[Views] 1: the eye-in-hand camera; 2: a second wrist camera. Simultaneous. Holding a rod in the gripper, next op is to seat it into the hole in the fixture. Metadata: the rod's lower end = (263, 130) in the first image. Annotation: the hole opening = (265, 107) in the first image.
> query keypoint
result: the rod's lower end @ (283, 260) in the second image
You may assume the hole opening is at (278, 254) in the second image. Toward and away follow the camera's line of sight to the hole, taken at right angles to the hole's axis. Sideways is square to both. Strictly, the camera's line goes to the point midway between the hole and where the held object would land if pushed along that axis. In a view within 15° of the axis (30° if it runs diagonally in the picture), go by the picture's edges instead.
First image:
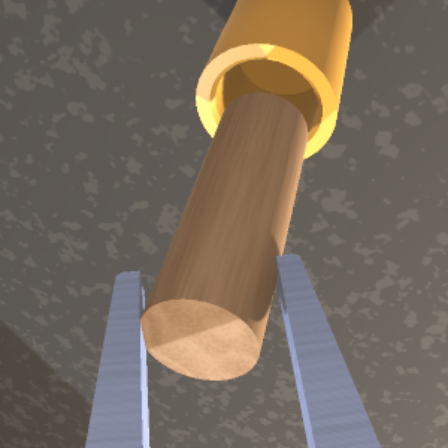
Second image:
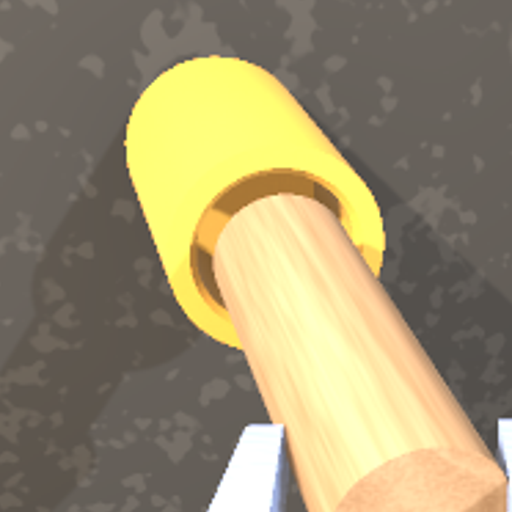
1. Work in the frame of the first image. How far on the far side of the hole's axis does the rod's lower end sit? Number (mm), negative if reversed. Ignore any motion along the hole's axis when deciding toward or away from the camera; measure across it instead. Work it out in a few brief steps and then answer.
The first image: tip at (263, 130), hole at (265, 107)
The second image: tip at (283, 260), hole at (278, 254)
Let g be the gap along the axis, d the offset away from the first image's camera, and s the offset to the right in the first image
s ≈ 1.5 mm
In the first image it looks 6.2 mm out along the axis: 0.57 g + 0.82 d - 0.01 s = 6.2
In the second image it looks 1.3 mm out along the axis: 0.45 g - 0.7 d - 0.56 s = 1.3
Solving: g = 7.9 mm, d = 2.1 mm
Final answer: 2.1
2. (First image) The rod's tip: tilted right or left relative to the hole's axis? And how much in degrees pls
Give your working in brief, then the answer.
Tip at (263, 130)
50 mm back along its center line: (226, 254)
If it were straight, that would be at (223, 257)
The difference has a component of 1.3 px right
At about 4.48 px/mm, that's 1.3 / 4.48 = 0.3 mm
Its back end leans asin(0.3 / 50) = 0° that way
Final answer: 0°
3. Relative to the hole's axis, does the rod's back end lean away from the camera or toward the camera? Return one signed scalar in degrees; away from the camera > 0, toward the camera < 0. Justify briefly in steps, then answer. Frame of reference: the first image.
Tip at (263, 130)
50 mm back along its center line: (226, 254)
If it were straight, that would be at (223, 257)
The difference has a component of 4.2 px toward the camera
At about 3.07 px/mm, that's 4.2 / 3.07 = 1.4 mm
Its back end leans asin(1.4 / 50) = 2° that way, so its tip points away from the camera
Final answer: -2
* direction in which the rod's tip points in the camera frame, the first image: [0.21, -0.54, 0.82]
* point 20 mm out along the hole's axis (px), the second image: (306, 302)
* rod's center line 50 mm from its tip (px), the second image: (362, 414)
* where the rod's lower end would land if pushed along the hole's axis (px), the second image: (272, 243)
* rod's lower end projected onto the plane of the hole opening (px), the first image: (268, 114)
